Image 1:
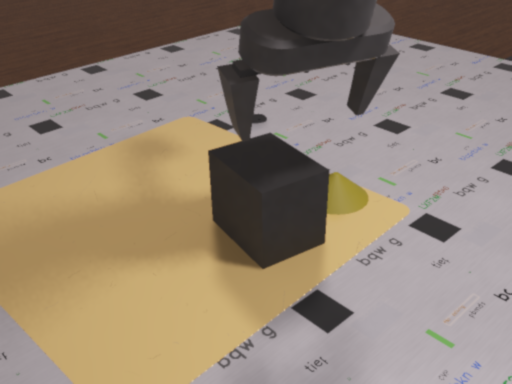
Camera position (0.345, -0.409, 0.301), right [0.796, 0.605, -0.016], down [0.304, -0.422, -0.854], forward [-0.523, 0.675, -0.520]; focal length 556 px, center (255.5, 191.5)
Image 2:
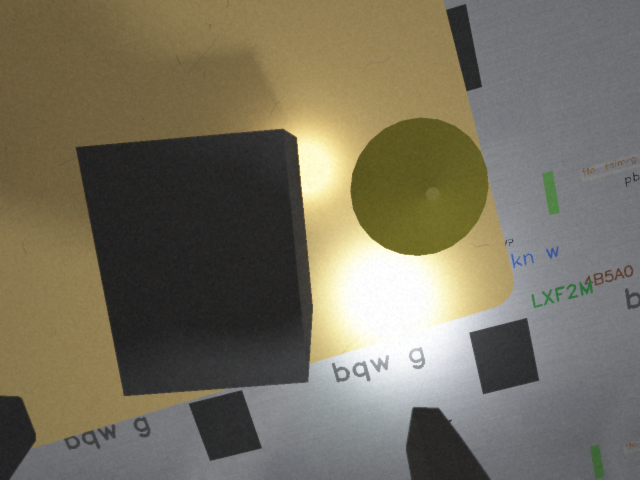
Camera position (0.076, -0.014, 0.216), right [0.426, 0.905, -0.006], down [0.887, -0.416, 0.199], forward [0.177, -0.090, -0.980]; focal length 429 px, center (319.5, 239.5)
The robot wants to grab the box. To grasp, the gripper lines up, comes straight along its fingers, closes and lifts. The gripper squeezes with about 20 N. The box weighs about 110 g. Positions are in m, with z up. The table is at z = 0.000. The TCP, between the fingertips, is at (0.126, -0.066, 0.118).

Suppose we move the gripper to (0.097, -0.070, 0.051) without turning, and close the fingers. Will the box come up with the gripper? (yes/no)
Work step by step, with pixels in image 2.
Open fingertips: (95, 260) and (338, 266)
Their height above the table: 0.051 m
Way in: clear.
The fingers overlap it by 0.028 m from their tips.
Width at the pads: 0.069 m
Once gripped, the pads press on it about 5° from head-on.
Weight: about 110 g
Center of mass: (223, 247)
The pads can hold that.
Answer: yes

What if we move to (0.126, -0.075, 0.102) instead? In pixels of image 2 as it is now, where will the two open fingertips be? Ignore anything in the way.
(40, 394) and (370, 403)

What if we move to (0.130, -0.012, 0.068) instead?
(255, 285) and (523, 292)

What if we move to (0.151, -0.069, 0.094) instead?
(113, 439) and (415, 447)

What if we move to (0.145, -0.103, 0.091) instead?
(22, 458) and (314, 466)

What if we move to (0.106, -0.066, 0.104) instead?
(25, 329) and (371, 338)
